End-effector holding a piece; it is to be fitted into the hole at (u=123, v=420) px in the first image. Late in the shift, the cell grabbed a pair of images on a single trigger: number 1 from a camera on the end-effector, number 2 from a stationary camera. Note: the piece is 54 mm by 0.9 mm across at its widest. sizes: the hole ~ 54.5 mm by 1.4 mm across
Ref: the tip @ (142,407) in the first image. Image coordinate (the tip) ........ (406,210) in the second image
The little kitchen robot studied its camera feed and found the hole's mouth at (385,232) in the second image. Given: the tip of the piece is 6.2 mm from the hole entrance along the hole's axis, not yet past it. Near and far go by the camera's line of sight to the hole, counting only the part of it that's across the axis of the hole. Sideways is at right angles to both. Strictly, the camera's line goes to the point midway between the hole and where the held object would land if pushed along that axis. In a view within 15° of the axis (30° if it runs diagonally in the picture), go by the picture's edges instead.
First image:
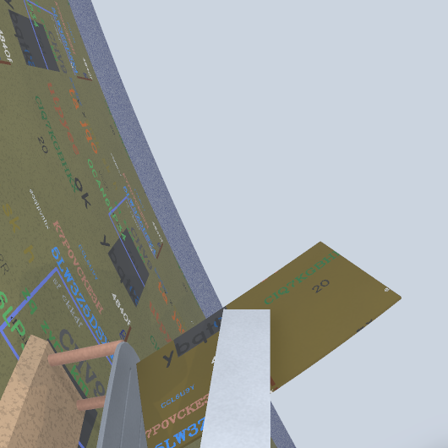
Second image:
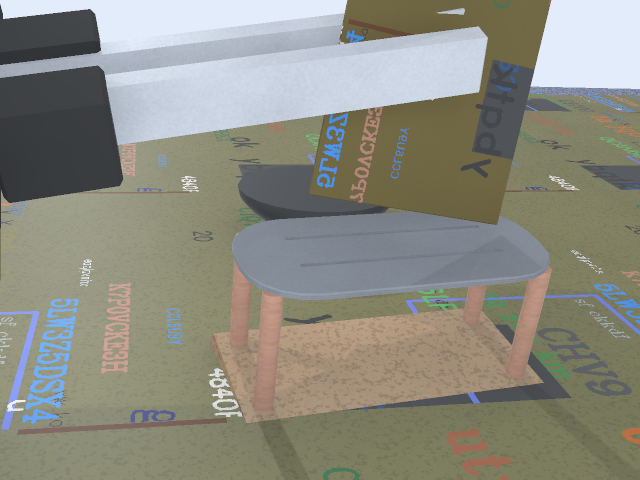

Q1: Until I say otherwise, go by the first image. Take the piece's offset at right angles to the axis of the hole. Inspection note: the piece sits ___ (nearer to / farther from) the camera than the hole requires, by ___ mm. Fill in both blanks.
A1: Farther from, 3.6 mm

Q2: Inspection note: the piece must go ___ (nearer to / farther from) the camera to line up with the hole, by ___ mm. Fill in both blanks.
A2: Nearer to, 3.6 mm

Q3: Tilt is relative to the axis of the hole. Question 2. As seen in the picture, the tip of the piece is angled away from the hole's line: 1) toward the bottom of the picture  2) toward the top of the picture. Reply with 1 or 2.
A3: 1

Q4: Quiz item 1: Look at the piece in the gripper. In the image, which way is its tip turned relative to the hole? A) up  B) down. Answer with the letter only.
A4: B
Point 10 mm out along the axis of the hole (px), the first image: (151,415)
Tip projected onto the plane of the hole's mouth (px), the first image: (125,411)
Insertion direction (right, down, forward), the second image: [-0.10, 0.88, 0.47]
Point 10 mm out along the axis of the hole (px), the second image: (391,197)
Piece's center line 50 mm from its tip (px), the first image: (266,328)
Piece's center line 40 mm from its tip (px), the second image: (441,54)
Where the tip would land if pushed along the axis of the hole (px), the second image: (402,231)

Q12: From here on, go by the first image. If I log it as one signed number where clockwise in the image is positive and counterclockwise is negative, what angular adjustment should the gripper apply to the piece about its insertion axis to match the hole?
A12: -2°

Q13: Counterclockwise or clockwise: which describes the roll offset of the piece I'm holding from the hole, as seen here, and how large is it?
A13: Clockwise, 2°.
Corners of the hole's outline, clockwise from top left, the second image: (288,237), (474,225), (476,227), (289,240)

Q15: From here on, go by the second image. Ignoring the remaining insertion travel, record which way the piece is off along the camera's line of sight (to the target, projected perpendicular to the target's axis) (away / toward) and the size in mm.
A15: Away, 2.0 mm

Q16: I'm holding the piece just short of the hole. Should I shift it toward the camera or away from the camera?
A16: I should shift it toward the camera.
